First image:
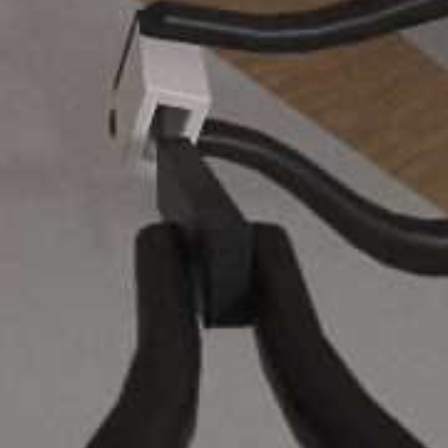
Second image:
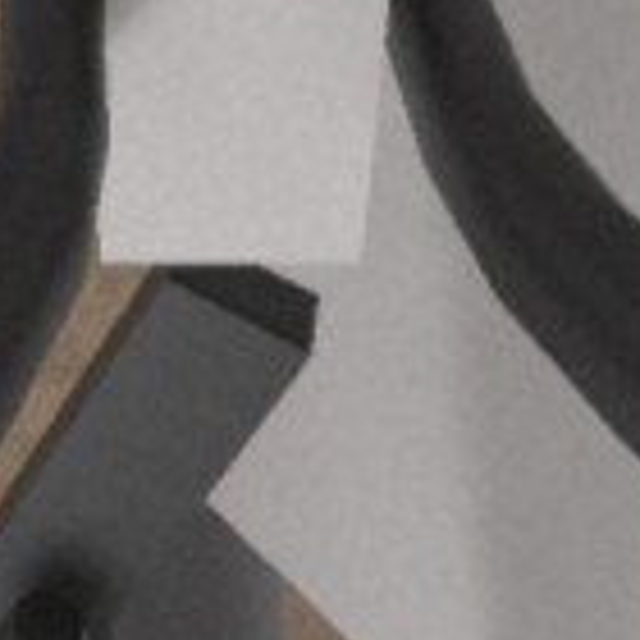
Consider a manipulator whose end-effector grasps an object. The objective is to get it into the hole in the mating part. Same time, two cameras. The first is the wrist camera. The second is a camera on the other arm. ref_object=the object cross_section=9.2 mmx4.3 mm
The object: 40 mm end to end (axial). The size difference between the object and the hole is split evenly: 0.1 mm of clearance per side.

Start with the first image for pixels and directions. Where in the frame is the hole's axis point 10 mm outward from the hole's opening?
(169, 181)

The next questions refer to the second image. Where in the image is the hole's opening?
(222, 199)

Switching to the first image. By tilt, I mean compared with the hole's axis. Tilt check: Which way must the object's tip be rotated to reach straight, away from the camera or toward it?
The tip must be rotated 21.6° toward the camera.

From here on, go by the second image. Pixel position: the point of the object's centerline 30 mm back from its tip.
(53, 563)

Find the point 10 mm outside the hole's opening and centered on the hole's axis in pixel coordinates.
(215, 322)

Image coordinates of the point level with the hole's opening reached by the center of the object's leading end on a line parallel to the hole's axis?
(252, 217)

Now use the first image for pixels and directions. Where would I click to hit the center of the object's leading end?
(172, 170)

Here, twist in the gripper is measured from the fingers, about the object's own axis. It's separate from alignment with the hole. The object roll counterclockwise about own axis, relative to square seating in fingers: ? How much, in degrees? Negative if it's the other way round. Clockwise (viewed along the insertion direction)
0.4

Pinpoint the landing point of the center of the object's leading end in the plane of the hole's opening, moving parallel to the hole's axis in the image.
(169, 148)

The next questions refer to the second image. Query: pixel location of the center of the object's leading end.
(248, 282)

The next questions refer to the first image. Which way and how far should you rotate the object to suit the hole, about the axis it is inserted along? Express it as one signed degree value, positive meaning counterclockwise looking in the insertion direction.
-14.3°

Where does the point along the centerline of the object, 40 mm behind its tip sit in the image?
(228, 279)

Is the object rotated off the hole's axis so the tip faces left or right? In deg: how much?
left, 5.3°

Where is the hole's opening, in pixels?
(163, 137)

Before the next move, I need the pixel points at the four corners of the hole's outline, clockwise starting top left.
(157, 105), (189, 112), (169, 168), (138, 161)

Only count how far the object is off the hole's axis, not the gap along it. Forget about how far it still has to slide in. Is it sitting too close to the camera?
No
